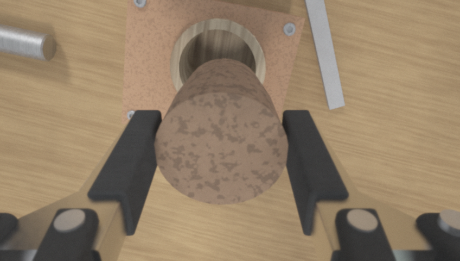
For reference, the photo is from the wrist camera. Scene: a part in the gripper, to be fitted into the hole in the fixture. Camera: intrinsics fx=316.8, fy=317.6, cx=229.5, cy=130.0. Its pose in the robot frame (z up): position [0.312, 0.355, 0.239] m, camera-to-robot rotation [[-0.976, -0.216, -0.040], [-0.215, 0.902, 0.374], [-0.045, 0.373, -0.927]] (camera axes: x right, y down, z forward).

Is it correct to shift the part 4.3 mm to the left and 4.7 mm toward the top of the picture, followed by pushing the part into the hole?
No. Swing the part's rear end 3 degrees to the left and 8 degrees toward the top of the picture, pivoting on its leading end. Then make that move, and slide it straight in.
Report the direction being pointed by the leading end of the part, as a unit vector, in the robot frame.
[0.07, -0.12, -0.99]
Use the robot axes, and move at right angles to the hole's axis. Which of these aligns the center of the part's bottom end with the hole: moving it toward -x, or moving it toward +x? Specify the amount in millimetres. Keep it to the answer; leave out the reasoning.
+x, 5.2 mm
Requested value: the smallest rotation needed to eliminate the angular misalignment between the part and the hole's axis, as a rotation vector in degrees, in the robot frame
[7, 4, 0]
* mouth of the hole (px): (217, 69)
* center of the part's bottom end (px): (223, 95)
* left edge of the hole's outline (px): (178, 69)
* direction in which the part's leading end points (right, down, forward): [0.00, -0.50, 0.87]
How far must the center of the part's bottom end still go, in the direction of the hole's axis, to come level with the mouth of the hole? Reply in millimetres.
Hard to tell from nearly end-on: roughly 12 to 27 mm. A side view would settle it.
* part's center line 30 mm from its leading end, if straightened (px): (217, 125)
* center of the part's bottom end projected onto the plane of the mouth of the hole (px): (227, 80)
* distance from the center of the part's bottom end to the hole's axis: 6.4 mm
